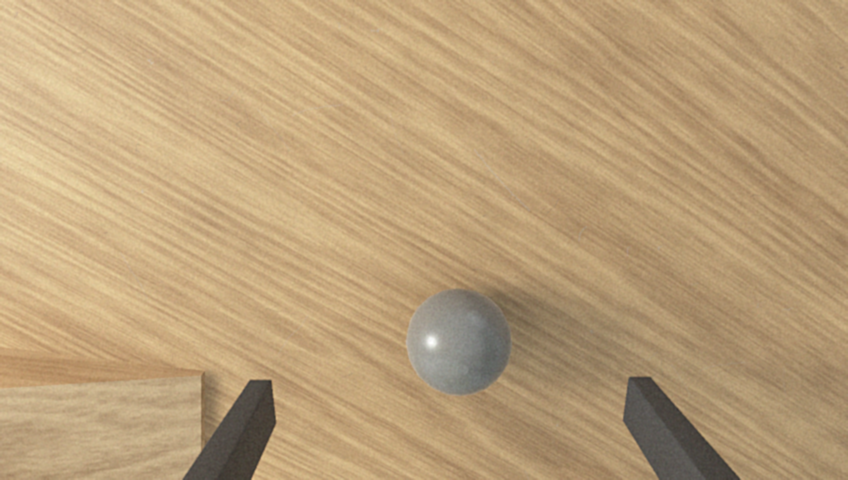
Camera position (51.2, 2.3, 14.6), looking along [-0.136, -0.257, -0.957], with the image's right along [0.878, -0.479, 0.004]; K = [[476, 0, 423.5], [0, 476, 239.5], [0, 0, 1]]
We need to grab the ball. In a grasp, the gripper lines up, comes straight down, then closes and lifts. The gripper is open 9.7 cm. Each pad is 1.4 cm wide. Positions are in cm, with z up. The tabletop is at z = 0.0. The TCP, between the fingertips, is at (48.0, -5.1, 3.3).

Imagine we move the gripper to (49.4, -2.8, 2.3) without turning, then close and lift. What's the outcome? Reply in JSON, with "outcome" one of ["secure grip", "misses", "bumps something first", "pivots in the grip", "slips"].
{"outcome": "slips"}

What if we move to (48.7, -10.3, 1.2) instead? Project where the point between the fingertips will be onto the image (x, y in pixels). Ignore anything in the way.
(535, 469)
